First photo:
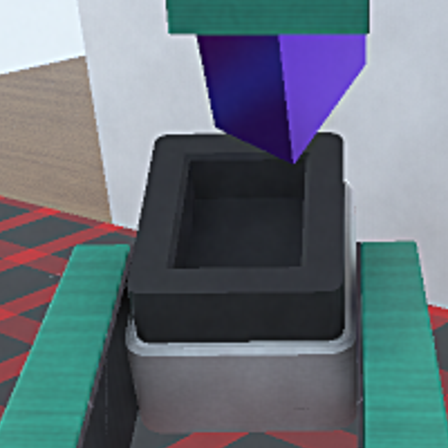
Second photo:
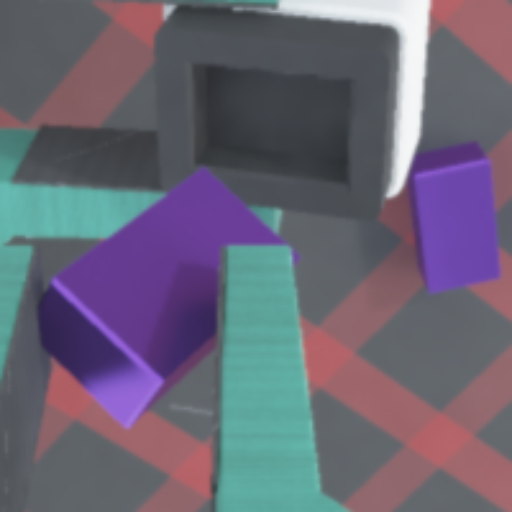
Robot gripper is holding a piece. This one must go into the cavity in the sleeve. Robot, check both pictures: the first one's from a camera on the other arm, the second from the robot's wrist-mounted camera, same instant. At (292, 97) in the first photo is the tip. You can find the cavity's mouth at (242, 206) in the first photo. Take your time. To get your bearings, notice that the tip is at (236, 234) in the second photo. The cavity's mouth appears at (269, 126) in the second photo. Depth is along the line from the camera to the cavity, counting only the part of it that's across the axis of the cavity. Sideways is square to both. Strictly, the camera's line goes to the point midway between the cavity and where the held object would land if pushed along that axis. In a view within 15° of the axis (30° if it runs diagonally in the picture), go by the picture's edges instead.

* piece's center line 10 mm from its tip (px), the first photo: (286, 39)
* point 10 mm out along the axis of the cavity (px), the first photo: (236, 142)
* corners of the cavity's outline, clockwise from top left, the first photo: (189, 156), (305, 155), (301, 263), (172, 264)
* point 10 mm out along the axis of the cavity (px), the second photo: (250, 162)
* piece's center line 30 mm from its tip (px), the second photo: (91, 354)
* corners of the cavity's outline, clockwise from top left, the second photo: (190, 65), (350, 83), (345, 186), (193, 166)
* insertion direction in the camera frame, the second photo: [0.25, -0.55, 0.80]
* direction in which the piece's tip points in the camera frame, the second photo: [0.53, -0.48, 0.71]
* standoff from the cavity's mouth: 16.4 mm
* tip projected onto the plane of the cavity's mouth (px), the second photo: (267, 172)
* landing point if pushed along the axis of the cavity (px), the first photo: (298, 207)
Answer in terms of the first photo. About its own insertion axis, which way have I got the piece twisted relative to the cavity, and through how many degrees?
Clockwise, through 30 degrees.
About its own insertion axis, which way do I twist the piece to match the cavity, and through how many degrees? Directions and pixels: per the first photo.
Counterclockwise, through 30 degrees.
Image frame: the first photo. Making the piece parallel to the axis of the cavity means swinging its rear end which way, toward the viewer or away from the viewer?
away
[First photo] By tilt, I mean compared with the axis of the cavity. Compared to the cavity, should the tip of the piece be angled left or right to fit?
Left.
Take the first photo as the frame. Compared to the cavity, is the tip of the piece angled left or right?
Right.
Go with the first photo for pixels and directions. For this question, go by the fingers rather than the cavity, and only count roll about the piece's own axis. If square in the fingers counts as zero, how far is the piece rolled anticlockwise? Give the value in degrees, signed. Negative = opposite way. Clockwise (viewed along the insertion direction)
-31
